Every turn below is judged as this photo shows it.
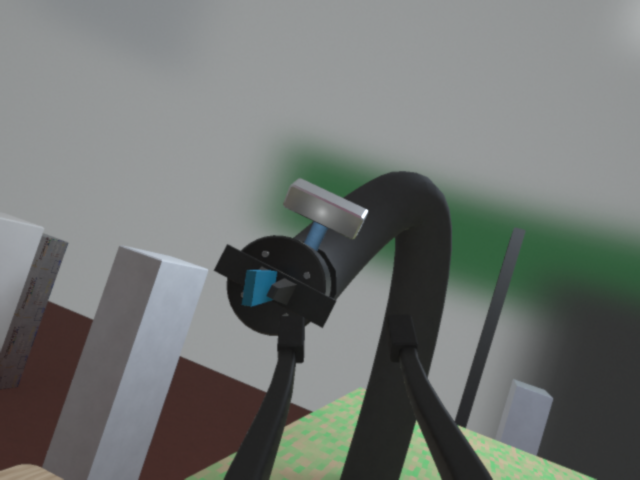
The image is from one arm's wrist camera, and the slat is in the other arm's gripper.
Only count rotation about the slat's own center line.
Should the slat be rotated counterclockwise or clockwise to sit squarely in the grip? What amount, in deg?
19 degrees clockwise
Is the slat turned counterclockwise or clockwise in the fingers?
counterclockwise
